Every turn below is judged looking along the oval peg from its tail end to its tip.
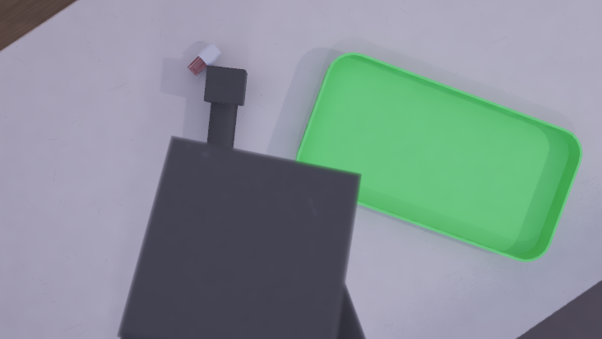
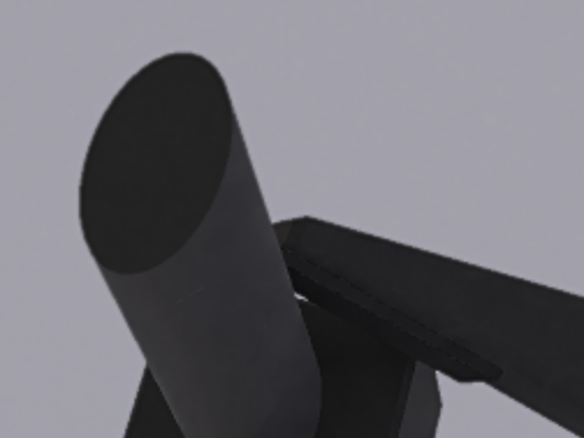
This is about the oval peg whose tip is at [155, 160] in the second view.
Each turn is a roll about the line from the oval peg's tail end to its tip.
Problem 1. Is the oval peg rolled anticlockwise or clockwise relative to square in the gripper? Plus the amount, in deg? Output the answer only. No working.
Clockwise, 9.3°
